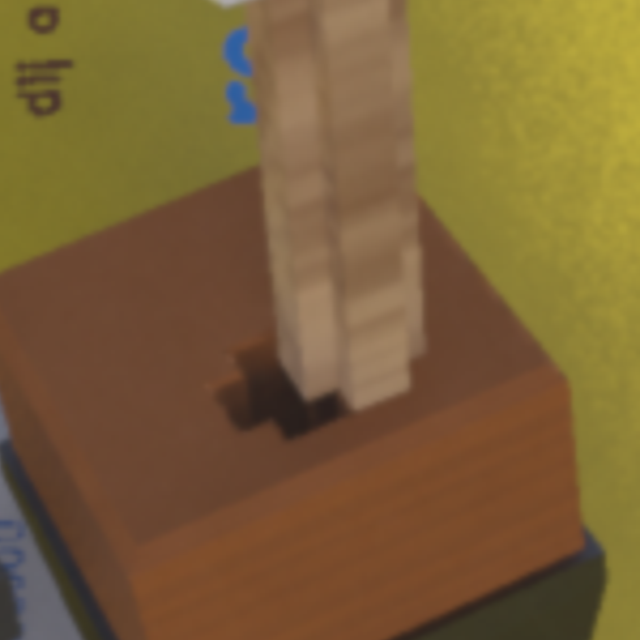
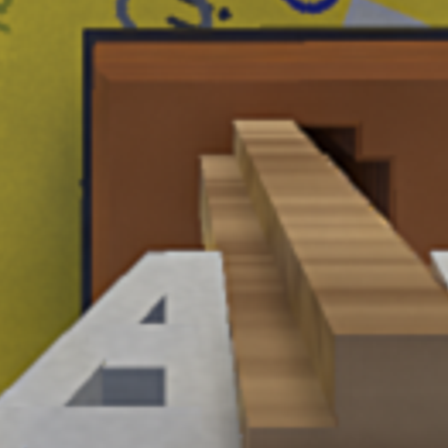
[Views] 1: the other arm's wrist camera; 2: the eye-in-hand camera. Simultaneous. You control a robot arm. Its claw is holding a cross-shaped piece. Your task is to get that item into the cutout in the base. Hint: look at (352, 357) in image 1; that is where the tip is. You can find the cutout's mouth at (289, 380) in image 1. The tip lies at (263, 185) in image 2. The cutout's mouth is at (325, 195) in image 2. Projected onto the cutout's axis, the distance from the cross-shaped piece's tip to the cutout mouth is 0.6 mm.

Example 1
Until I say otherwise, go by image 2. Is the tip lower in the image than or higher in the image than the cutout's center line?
higher
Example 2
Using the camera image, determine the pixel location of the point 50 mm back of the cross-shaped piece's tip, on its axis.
(331, 331)
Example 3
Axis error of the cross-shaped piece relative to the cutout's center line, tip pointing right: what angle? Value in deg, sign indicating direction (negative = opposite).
3
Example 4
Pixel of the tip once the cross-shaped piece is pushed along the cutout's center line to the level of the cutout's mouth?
(262, 184)
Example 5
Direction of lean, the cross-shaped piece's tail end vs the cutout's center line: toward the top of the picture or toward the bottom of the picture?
up
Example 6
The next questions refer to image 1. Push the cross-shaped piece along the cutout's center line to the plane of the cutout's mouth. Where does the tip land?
(353, 361)
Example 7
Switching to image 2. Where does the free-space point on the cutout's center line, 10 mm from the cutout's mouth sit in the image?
(345, 218)
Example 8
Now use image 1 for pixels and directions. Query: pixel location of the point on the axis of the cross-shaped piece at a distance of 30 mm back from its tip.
(334, 111)
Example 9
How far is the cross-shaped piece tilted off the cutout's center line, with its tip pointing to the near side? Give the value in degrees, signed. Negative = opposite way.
-1
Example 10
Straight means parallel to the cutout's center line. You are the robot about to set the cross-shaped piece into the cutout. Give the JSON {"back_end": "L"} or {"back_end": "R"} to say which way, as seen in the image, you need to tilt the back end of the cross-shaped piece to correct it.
{"back_end": "L"}
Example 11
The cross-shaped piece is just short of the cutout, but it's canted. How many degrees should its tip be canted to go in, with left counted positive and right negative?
-3°
